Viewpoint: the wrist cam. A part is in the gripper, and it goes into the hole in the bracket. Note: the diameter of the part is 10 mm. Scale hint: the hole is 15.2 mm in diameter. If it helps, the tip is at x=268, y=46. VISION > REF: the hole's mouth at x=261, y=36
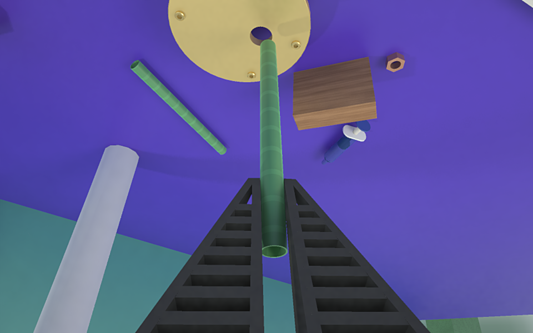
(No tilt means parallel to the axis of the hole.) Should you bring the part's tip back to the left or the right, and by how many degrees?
The right, 3°
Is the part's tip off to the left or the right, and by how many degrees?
The left, 3°
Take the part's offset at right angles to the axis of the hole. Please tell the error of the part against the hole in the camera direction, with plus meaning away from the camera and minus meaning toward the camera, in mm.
-4.7 mm
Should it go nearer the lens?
No
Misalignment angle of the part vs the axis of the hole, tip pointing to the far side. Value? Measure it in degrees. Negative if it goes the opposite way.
+9
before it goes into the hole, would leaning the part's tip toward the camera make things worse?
no
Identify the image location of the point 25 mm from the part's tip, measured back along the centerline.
x=268, y=69
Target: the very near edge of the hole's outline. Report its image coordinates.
x=261, y=26
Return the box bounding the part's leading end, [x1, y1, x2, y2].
[260, 39, 275, 54]
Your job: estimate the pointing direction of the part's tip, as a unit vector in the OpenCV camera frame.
[-0.01, -0.76, 0.65]
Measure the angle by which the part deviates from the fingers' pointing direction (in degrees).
16°
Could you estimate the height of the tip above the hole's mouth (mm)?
15.7 mm
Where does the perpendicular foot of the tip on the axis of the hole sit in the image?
x=259, y=52
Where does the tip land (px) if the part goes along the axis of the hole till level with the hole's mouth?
x=269, y=31
